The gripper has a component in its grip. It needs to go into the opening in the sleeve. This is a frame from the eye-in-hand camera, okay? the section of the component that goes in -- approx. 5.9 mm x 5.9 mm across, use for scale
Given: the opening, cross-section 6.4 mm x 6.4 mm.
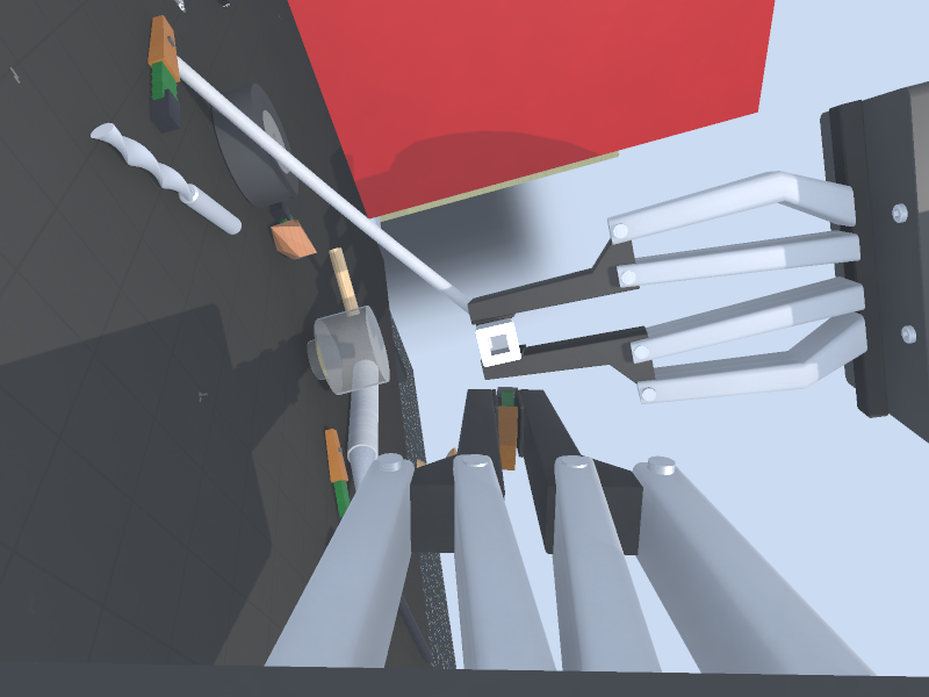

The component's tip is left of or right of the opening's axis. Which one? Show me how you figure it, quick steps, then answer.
Tip at (507, 396), opening at (498, 344)
Gap along the axis ≈ 28.6 mm
Pushed straight in, it lands at (503, 371)
Its miss has a component of 5.7 px right
Scale that way ≈ 2.98 px/mm
Offset = 5.7 / 2.98 = 1.9 mm
=> Right

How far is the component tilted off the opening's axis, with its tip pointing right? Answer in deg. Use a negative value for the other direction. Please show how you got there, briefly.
Tip at (507, 396)
30 mm back along its center line: (507, 434)
If it were straight, that would be at (512, 433)
The difference has a component of 5.3 px left
At about 4.14 px/mm, that's 5.3 / 4.14 = 1.3 mm
Its rear end leans asin(1.3 / 30) = 2° that way, so its tip points right
=> 2

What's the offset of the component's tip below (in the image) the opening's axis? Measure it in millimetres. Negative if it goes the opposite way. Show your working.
Tip at (507, 396), opening at (498, 344)
Gap along the axis ≈ 28.6 mm
Pushed straight in, it lands at (503, 371)
Its miss has a component of 26.2 px down in the image
Scale that way ≈ 2.89 px/mm
Offset = 26.2 / 2.89 = 9.1 mm
=> 9.1
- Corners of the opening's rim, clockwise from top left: (487, 337), (505, 333), (509, 351), (491, 355)
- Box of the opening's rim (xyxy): [487, 333, 509, 355]
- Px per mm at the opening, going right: 3.0
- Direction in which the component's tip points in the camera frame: [0.08, -0.23, 0.97]
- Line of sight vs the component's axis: 18 degrees
